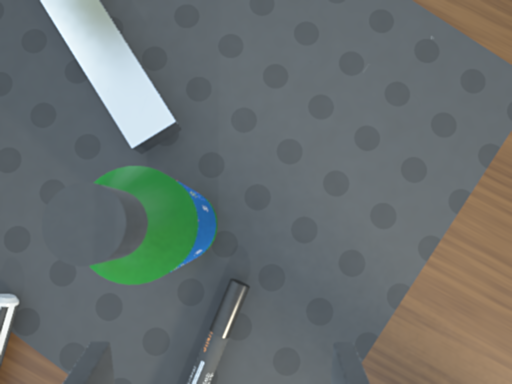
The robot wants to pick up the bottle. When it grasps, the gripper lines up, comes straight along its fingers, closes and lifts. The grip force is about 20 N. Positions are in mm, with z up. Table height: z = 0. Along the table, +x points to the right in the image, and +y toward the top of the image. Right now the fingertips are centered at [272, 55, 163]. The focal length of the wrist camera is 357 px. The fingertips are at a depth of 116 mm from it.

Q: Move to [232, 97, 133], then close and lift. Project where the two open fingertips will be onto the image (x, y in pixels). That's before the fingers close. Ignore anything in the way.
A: [50, 230] and [219, 230]

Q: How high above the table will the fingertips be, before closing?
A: 133 mm

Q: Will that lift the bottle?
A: Yes
